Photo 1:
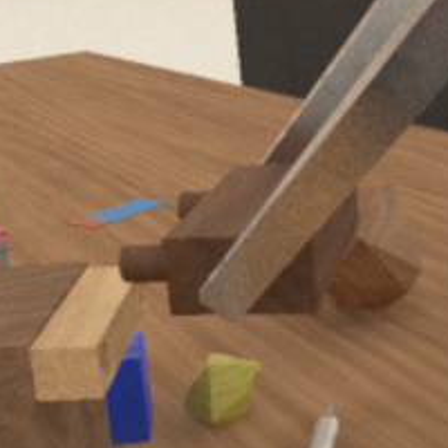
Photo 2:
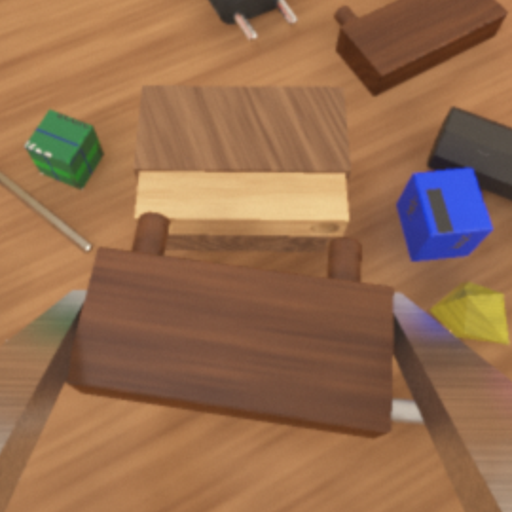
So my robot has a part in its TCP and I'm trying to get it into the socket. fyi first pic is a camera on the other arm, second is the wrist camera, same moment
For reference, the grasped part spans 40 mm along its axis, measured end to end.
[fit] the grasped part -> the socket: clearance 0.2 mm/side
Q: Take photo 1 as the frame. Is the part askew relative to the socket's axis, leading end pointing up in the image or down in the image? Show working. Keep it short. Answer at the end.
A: Leading end at [154, 234]
30 mm back along its center line: [291, 229]
If it were straight, that would be at [293, 224]
The difference has a component of 6.3 px down in the image
At about 4.73 px/mm, that's 6.3 / 4.73 = 1.3 mm
Its tail end leans asin(1.3 / 30) = 2° that way, so its leading end points up in the image
Answer: Up
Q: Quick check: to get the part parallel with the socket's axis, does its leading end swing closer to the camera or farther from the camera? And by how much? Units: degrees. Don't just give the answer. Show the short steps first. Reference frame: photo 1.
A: If it were straight, the part would be seen about 80° from end-on
It's seen about 73° from end-on
Its tail end leans 80 - 73 = 7° closer to the camera, so its leading end points farther from the camera
Answer: Closer, 7 degrees
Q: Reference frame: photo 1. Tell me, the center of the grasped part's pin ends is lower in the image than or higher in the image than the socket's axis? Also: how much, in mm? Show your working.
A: Leading end at [154, 234], socket at [124, 325]
Gap along the axis ≈ 8.7 mm
Pushed straight in, it lands at [115, 236]
Its miss has a component of 88.6 px up in the image
Scale that way ≈ 4.56 px/mm
Offset = 88.6 / 4.56 = 19.4 mm
Answer: Higher, 19.4 mm
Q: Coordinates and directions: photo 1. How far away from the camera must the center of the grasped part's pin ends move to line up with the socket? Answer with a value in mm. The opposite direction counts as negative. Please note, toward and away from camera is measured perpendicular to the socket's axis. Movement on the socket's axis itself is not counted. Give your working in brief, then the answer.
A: Photo 1: leading end at [154, 234], socket at [124, 325]
Photo 2: leading end at [249, 229], socket at [241, 227]
Let g be the gap along the axis, d the offset away from photo 1's camera, and s the offset downward in photo 1
s ≈ -19.4 mm
In photo 1 it looks 7.6 mm out along the axis: 0.98 g + 0.21 d + 0.01 s = 7.6
In photo 2 it looks 1.9 mm across the axis (right is positive): 0.96 d - 0.29 s = 1.9
Solving: g = 8.8 mm, d = -3.9 mm
Answer: 3.9
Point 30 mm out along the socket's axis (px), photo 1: [260, 317]
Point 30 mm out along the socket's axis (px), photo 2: [240, 341]
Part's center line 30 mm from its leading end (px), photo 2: [231, 361]
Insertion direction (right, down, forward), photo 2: [0.02, -0.87, 0.49]
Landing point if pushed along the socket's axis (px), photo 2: [249, 196]
